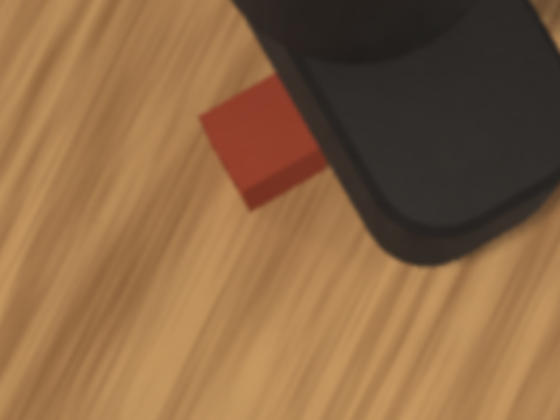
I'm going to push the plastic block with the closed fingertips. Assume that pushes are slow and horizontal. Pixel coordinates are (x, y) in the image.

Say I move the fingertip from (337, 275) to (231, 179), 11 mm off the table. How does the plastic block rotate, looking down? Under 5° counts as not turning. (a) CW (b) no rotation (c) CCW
a
